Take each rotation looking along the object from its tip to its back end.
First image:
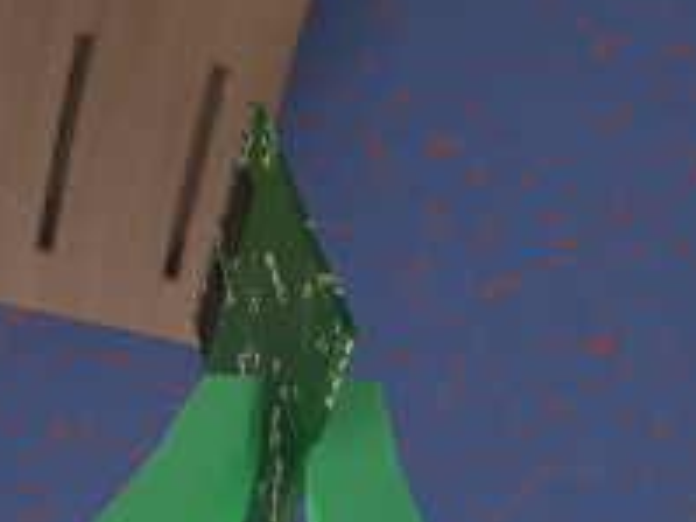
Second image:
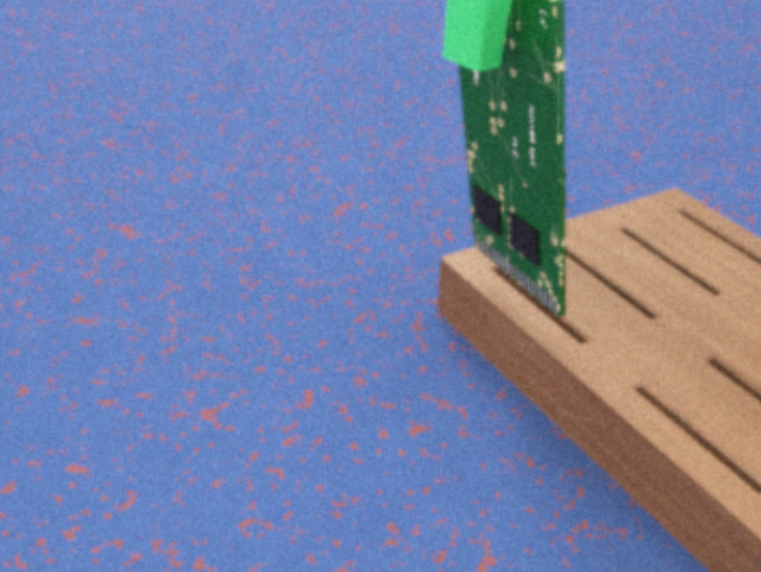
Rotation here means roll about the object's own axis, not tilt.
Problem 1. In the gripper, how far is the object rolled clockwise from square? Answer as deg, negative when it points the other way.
-17

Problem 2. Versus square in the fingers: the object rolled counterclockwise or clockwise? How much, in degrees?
17 degrees counterclockwise
